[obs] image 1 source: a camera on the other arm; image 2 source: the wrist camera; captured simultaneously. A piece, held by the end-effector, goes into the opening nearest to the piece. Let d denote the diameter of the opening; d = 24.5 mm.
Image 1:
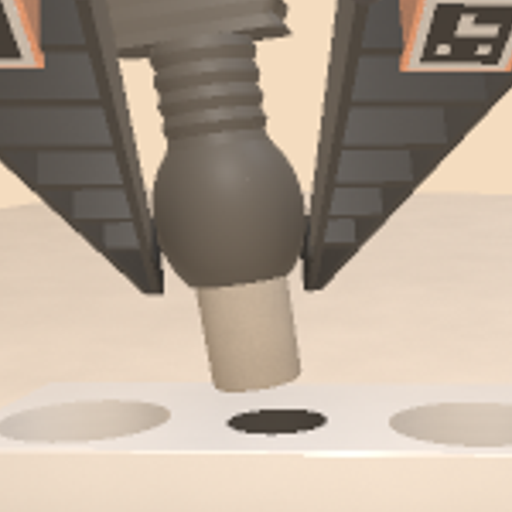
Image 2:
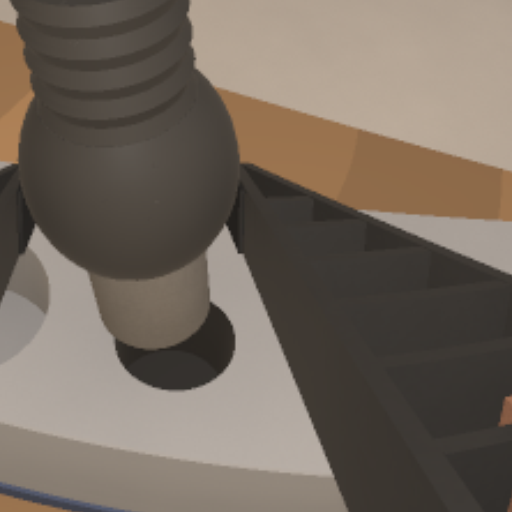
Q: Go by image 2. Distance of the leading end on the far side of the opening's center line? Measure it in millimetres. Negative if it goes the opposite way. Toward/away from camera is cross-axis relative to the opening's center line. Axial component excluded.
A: 1.6
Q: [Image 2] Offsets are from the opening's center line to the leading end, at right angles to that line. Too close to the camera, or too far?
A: Too far.
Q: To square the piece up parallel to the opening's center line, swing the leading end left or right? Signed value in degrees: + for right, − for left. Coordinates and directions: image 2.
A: -7
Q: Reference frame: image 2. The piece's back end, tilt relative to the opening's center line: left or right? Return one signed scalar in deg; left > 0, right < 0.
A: 7
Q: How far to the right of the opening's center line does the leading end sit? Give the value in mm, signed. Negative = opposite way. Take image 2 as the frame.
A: -4.4
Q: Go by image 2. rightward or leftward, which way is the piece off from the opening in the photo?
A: leftward
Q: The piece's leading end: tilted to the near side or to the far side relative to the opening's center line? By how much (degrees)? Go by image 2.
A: Far side, 1°
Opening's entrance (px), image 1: (277, 420)
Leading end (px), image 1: (257, 380)
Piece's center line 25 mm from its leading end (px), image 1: (240, 276)
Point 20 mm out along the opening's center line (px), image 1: (274, 339)
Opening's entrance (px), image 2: (175, 339)
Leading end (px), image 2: (154, 305)
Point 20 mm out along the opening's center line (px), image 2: (179, 281)
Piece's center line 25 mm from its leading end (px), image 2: (139, 222)
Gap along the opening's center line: 9.7 mm
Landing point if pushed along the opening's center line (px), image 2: (154, 331)
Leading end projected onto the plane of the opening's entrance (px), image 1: (259, 419)
